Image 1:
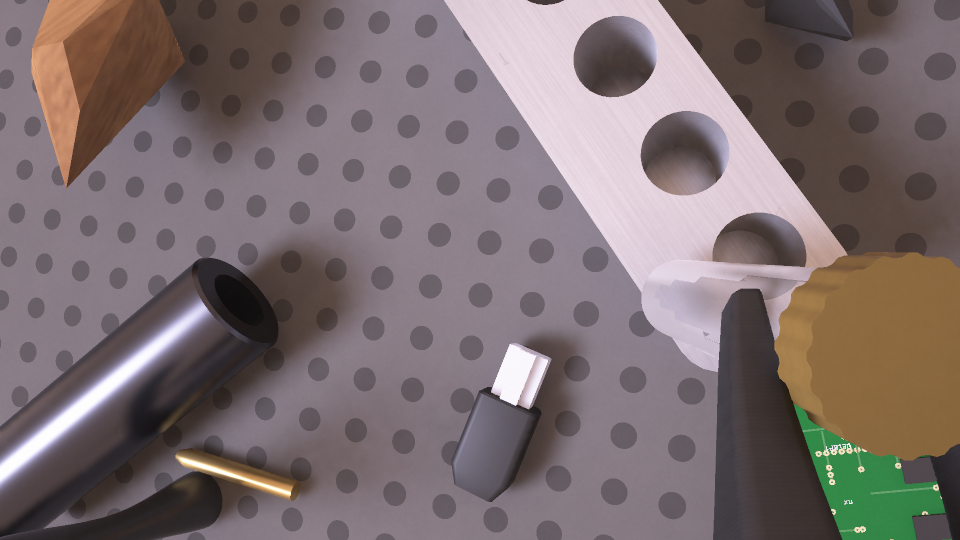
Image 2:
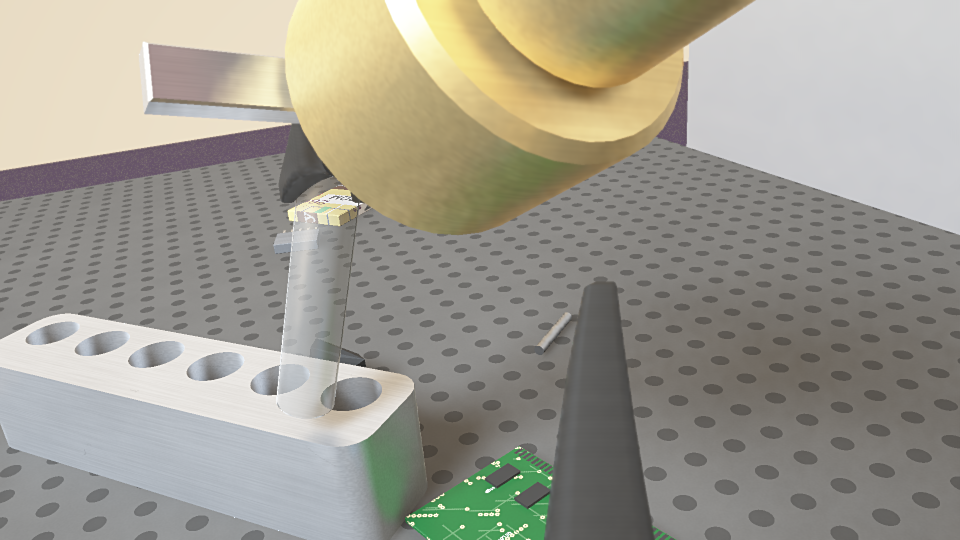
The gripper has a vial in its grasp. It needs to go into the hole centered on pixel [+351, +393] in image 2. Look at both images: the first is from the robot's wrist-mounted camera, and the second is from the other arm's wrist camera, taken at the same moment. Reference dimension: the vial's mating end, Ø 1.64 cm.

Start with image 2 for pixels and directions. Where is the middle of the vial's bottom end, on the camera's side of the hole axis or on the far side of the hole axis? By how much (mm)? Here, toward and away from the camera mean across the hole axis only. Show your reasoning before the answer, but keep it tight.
Leading end at (305, 404), hole at (351, 393)
Gap along the axis ≈ 7.8 mm
Pushed straight in, it lands at (309, 427)
Its miss has a component of 24.1 px towards the camera
Scale that way ≈ 1.76 px/mm
Offset = 24.1 / 1.76 = 13.7 mm
So: camera's side, 13.7 mm

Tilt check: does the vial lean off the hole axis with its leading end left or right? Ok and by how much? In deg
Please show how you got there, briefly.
Leading end at (305, 404)
50 mm back along its center line: (323, 243)
If it were straight, that would be at (273, 244)
The difference has a component of 49.7 px right
At about 3.86 px/mm, that's 49.7 / 3.86 = 12.9 mm
Its tail end leans asin(12.9 / 50) = 15° that way, so its leading end points left
So: left, 15°
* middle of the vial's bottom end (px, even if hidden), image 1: (678, 298)
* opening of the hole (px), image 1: (758, 256)
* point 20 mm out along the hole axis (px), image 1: (773, 248)
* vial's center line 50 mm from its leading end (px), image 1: (778, 323)
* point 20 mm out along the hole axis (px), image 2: (341, 337)
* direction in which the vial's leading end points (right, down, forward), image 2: [-0.17, 0.93, 0.33]
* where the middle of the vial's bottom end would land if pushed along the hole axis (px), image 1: (677, 298)
